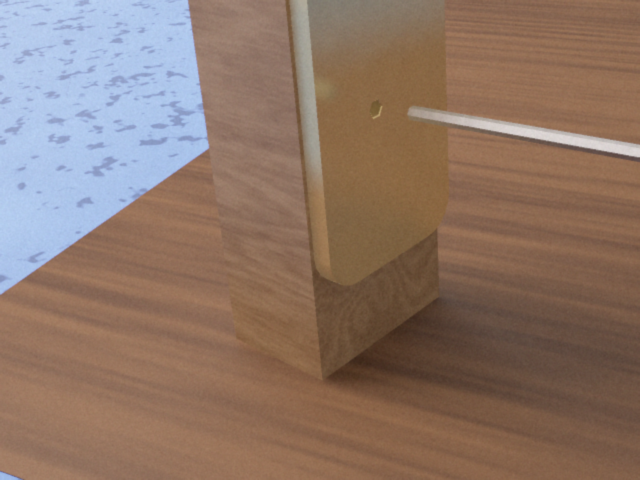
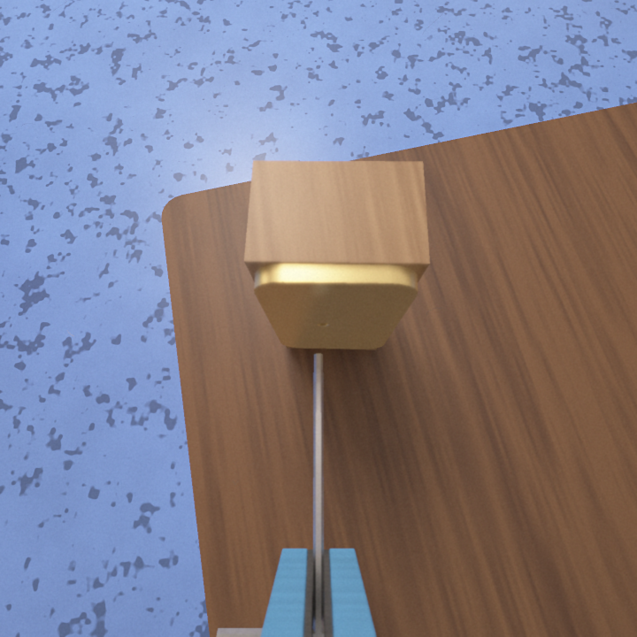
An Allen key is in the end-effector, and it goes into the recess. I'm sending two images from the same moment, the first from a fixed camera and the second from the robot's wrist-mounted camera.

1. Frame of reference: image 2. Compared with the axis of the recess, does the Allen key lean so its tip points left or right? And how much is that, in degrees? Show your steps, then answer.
Tip at (318, 354)
50 mm back along its center line: (318, 525)
If it were straight, that would be at (314, 523)
The difference has a component of 4.2 px right
At about 3.48 px/mm, that's 4.2 / 3.48 = 1.2 mm
Its back end leans asin(1.2 / 50) = 1° that way, so its tip points left
=> Left, 1 deg
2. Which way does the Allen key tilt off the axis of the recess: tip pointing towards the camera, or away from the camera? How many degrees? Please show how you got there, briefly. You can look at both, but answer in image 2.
Tip at (318, 354)
50 mm back along its center line: (318, 525)
If it were straight, that would be at (314, 523)
The difference has a component of 2.2 px towards the camera
At about 0.86 px/mm, that's 2.2 / 0.86 = 2.6 mm
Its back end leans asin(2.6 / 50) = 3° that way, so its tip points away from the camera
=> Away, 3 deg
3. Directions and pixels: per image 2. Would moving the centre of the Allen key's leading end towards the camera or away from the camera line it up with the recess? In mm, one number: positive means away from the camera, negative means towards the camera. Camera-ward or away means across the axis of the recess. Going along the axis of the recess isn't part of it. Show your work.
Image 2: tip at (318, 354), recess at (323, 324)
Image 1: tip at (411, 112), recess at (375, 109)
Let g be the gap along the axis, d the offset away from image 2's camera, and s the offset to the right in image 2
s ≈ -1.3 mm
In image 2 it looks 9.8 mm out along the axis: 0.96 g + 0.27 d = 9.8
In image 1 it looks -1.1 mm across the axis (down is positive): 0.89 d - 0.45 s = -1.1
Solving: g = 10.7 mm, d = -1.9 mm
=> +1.9
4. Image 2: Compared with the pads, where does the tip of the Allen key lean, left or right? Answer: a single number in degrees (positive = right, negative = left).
0
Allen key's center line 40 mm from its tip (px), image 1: (587, 144)
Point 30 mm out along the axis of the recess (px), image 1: (493, 139)
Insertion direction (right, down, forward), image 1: [-0.73, -0.27, 0.62]
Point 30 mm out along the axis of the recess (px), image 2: (321, 415)
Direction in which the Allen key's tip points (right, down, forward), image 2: [0.00, -0.94, 0.33]
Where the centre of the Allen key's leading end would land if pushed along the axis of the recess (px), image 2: (319, 323)
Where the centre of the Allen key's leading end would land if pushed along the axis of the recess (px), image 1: (371, 102)
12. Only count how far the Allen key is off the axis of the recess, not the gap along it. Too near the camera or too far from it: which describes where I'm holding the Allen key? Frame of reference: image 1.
Too near the camera.
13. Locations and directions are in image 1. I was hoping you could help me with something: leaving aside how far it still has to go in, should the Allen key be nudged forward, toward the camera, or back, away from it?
back
